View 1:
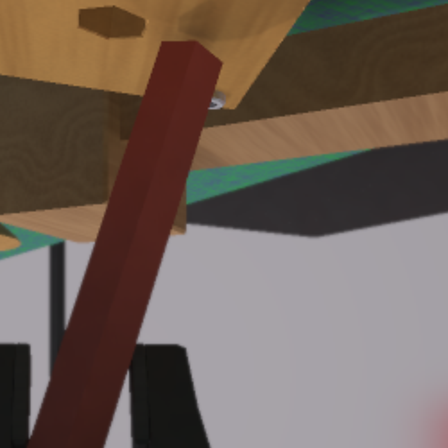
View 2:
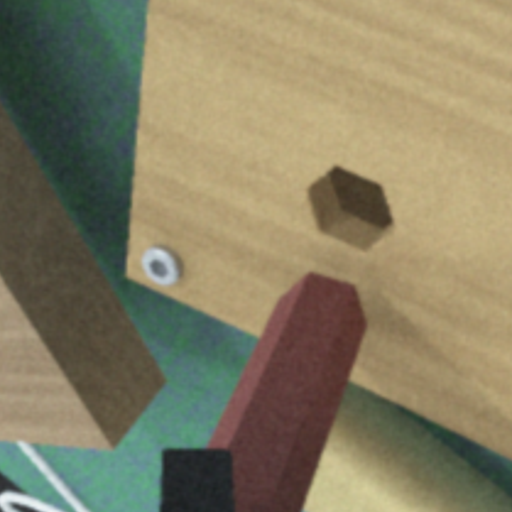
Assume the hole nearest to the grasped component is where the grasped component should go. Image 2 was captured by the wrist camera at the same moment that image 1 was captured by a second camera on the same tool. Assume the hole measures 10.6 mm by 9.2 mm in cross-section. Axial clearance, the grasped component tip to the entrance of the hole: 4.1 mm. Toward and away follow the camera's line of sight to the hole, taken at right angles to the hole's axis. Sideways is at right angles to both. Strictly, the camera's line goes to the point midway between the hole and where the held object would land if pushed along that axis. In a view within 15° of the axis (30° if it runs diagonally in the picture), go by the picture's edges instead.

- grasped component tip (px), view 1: (188, 63)
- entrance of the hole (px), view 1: (111, 23)
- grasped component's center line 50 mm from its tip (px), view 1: (80, 400)
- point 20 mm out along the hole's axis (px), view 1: (93, 166)
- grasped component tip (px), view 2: (323, 311)
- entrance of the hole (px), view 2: (350, 210)
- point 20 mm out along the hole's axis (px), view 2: (261, 311)
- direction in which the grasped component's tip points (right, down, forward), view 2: [0.25, -0.64, 0.73]
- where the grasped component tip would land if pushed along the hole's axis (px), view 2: (339, 292)
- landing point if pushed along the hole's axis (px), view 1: (192, 33)
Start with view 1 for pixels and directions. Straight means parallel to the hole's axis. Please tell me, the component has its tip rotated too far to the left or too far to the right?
Too far to the right.
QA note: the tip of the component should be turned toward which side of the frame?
Left
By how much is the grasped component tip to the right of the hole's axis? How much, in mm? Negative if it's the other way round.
11
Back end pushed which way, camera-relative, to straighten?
Away from the camera.
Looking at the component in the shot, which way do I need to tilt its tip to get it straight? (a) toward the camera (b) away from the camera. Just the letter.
a
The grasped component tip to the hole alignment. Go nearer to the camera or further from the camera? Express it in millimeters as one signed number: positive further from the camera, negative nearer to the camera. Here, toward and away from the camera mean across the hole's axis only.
0
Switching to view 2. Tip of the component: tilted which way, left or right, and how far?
8° to the left
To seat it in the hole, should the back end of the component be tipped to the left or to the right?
left
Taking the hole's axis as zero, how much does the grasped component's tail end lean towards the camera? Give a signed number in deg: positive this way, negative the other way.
15
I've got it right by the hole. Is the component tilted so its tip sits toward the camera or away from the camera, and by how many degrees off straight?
Tip away from the camera, 15°
